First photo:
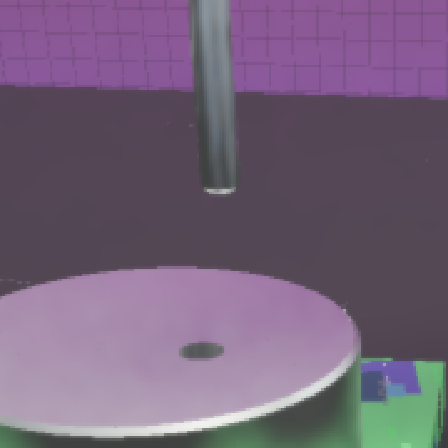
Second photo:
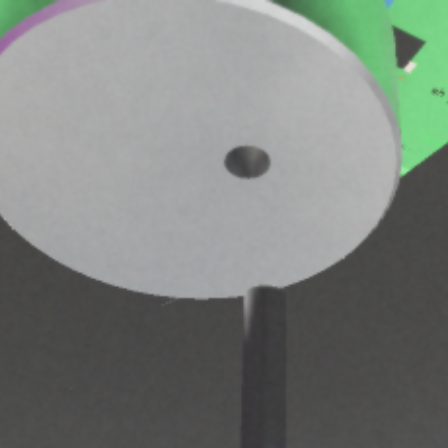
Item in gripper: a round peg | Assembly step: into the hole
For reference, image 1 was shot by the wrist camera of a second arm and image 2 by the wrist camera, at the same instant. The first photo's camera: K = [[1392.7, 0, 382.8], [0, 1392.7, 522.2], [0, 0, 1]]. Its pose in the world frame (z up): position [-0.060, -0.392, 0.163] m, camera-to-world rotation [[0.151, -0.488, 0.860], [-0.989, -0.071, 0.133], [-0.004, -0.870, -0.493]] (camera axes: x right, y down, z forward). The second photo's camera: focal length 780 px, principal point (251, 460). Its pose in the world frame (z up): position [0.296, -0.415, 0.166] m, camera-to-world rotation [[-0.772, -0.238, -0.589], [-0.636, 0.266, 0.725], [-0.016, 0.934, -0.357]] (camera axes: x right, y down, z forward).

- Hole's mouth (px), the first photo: (201, 351)
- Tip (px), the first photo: (221, 190)
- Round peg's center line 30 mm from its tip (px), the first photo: (210, 37)
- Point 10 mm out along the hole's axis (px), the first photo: (198, 307)
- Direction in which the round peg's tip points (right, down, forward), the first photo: [0.01, 0.87, 0.49]
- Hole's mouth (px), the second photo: (247, 162)
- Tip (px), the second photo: (265, 291)
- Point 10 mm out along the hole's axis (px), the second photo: (246, 200)
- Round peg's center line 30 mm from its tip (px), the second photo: (263, 435)
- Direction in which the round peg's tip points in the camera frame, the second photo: [0.02, -0.94, 0.35]
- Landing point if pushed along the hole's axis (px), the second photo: (266, 145)
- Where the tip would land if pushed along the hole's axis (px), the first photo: (231, 352)

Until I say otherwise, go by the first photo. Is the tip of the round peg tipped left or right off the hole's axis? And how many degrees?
0 degrees

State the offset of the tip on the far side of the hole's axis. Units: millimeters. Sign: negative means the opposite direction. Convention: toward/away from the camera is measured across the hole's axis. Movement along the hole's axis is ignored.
-2

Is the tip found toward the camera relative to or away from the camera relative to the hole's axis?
Toward
